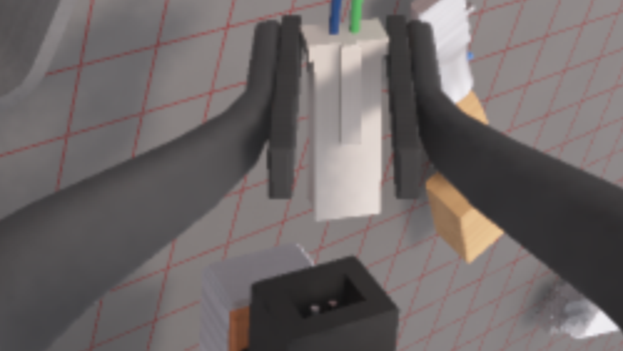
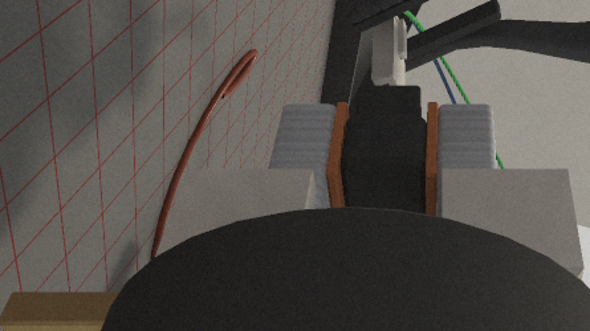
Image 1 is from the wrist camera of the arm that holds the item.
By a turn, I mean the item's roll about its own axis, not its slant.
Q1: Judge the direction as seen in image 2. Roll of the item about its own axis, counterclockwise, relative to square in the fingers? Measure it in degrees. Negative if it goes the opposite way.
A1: -12
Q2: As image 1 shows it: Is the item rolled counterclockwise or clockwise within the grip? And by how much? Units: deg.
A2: Counterclockwise, 12°
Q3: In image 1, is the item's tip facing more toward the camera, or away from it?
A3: Away
